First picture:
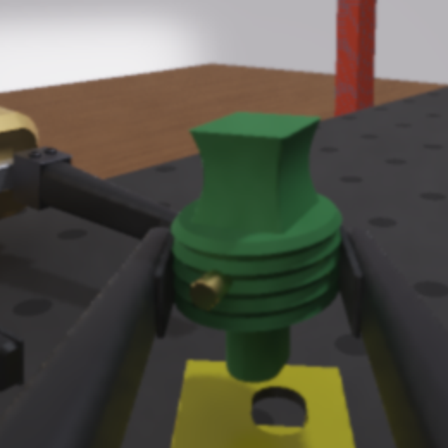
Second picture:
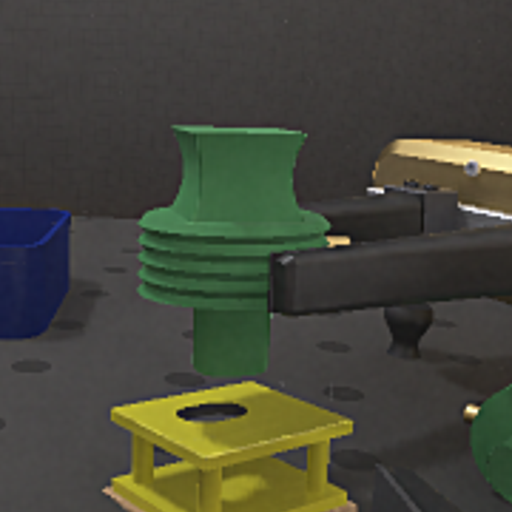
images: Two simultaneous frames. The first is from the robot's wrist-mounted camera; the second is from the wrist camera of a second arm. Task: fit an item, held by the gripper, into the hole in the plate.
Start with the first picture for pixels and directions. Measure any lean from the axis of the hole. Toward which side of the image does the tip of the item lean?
Right
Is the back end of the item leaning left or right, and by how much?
Left, 4°
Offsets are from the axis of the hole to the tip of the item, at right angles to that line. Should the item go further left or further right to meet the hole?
right
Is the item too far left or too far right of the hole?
left
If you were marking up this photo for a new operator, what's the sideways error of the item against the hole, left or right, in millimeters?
Left, 5.3 mm
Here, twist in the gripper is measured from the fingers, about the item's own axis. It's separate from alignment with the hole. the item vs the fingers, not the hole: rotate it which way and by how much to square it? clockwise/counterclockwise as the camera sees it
counterclockwise, 21°
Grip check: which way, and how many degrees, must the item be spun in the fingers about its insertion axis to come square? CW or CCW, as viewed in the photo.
CCW 21°
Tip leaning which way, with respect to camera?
Toward the camera.
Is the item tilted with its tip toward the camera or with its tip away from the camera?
It's tilted 2° with its tip toward the camera.
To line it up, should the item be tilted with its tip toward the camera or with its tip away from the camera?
Tilt it 2° with its tip away from the camera.
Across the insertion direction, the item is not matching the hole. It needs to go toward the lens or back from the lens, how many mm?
Back from the lens, 1.1 mm.
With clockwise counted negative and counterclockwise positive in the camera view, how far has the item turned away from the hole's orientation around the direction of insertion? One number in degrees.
-21°
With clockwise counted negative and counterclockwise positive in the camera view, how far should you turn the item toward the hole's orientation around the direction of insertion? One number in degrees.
+21°
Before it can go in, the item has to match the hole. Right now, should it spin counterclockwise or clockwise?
counterclockwise
